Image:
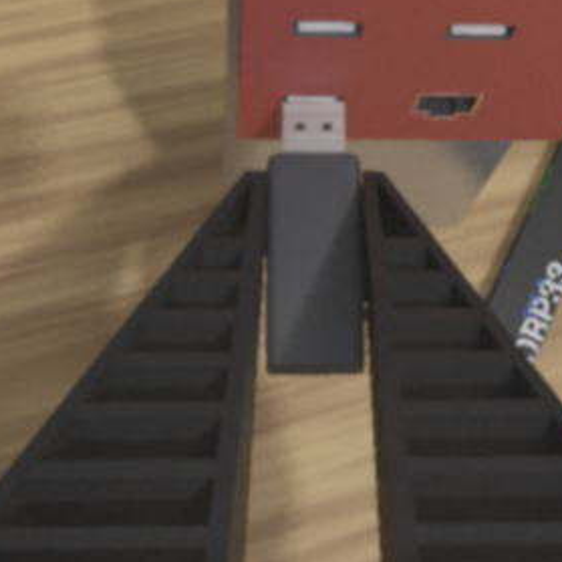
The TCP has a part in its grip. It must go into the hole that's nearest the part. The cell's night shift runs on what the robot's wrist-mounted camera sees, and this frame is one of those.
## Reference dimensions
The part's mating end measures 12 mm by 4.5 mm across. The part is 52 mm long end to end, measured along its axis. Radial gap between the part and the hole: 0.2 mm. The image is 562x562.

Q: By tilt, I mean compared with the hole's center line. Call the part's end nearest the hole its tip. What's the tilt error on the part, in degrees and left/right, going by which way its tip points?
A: 2.2° right

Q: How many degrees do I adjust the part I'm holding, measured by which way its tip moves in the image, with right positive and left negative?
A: -2.2°

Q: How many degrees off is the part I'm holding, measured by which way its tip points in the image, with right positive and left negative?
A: 2.2°
